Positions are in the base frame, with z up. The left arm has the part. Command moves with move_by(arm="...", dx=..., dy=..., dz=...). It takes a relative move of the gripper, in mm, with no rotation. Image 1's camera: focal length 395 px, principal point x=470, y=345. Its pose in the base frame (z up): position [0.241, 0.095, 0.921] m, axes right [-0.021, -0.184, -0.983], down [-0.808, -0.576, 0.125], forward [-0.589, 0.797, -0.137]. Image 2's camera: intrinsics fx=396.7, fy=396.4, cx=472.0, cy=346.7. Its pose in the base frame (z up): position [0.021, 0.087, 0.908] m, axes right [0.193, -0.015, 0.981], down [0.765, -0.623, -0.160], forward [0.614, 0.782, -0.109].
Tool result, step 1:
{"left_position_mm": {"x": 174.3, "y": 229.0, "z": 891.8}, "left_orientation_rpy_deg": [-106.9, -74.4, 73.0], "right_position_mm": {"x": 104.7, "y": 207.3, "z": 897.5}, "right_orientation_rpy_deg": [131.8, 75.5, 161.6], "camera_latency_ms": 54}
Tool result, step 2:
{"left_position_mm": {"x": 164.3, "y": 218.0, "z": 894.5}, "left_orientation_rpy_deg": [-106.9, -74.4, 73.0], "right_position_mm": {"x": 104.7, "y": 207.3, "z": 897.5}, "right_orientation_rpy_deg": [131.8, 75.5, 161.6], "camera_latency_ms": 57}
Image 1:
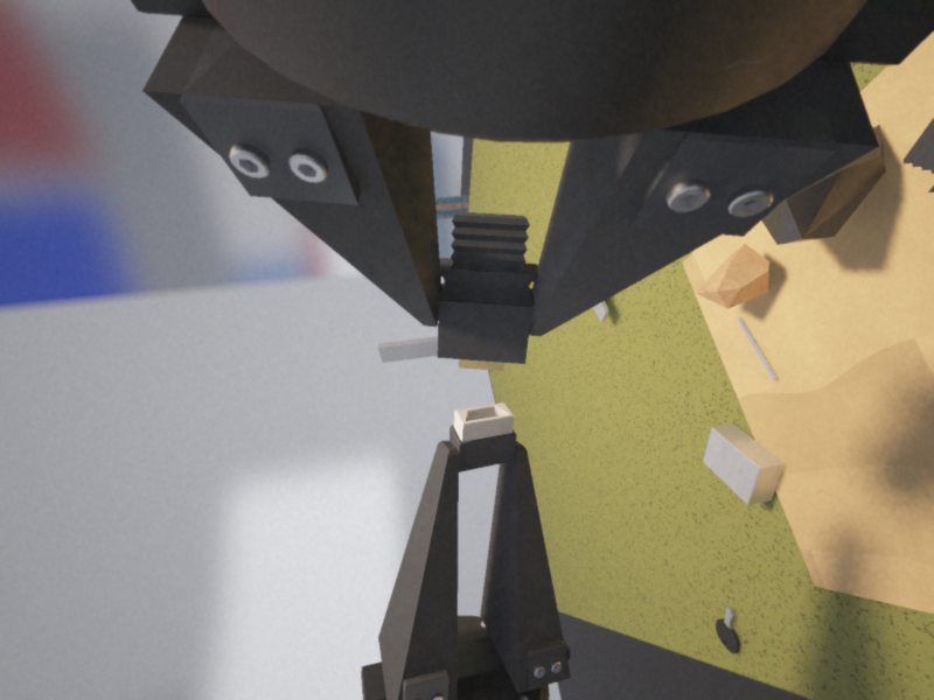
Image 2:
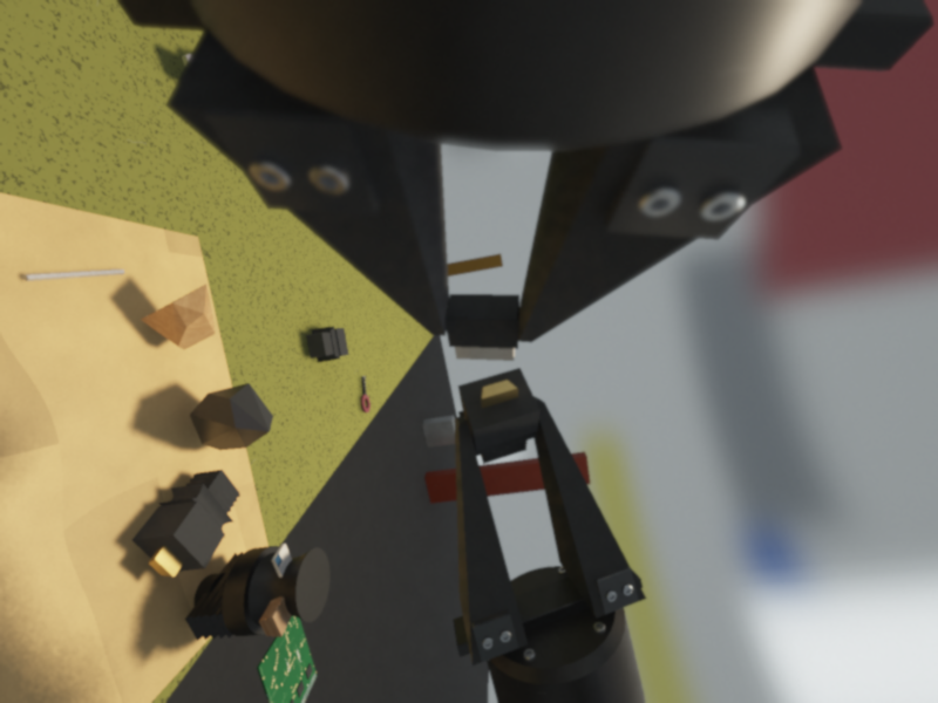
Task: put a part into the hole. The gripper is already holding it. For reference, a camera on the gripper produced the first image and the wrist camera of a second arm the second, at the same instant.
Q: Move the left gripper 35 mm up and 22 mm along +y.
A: move_by(arm="left", dx=0.0, dy=22.0, dz=35.0)

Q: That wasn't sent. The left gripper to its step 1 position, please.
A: move_by(arm="left", dx=10.0, dy=11.0, dz=-2.7)
